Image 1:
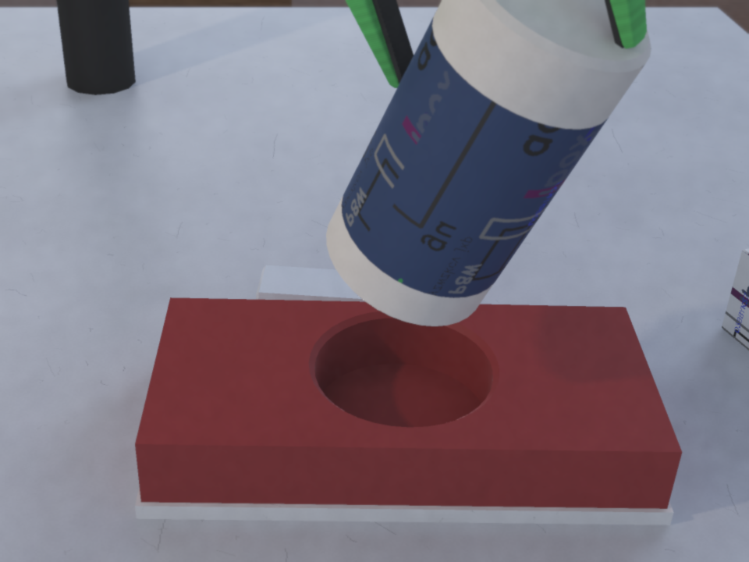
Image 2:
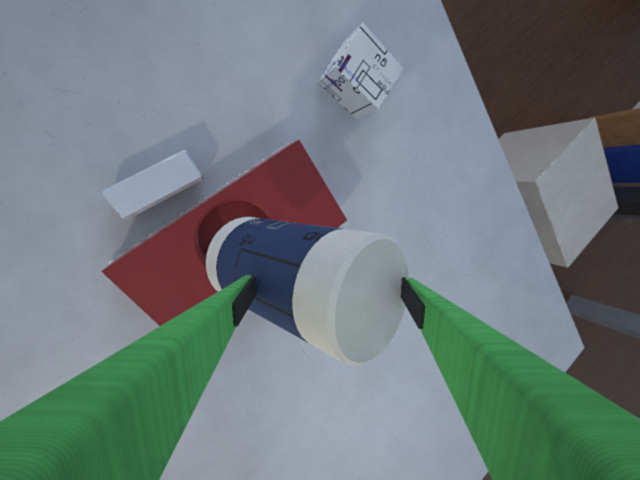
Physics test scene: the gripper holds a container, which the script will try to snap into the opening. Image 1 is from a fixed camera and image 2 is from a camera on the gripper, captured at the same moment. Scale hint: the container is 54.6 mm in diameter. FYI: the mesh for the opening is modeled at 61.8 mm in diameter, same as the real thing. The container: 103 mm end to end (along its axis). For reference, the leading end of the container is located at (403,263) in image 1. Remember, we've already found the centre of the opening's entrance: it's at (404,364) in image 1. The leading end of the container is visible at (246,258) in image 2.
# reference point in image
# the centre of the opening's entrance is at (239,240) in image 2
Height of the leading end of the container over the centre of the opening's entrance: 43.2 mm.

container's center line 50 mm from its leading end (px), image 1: (471,149)
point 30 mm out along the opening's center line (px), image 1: (409,292)
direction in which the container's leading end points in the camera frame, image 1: [-0.38, 0.65, 0.66]
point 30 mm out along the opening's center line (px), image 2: (243,247)
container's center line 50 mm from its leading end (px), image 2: (294,273)
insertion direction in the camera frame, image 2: [-0.38, -0.18, 0.91]
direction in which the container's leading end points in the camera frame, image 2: [-0.71, -0.12, 0.70]
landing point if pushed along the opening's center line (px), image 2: (239,245)
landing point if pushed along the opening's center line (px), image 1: (396,370)

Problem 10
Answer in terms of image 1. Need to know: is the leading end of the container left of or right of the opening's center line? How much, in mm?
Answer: left, 2.4 mm

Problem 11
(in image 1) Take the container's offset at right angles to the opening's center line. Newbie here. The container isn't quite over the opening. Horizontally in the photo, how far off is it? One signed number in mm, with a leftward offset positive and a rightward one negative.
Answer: +2.4 mm

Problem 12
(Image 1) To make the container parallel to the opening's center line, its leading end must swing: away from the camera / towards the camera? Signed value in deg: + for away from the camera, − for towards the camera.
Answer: -11

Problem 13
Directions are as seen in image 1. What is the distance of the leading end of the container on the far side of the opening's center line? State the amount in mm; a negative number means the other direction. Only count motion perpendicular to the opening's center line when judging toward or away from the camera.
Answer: -3.7

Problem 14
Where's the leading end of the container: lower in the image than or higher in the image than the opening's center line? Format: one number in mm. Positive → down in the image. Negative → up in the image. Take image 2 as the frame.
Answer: 4.4

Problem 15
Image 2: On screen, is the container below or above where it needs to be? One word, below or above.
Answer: below
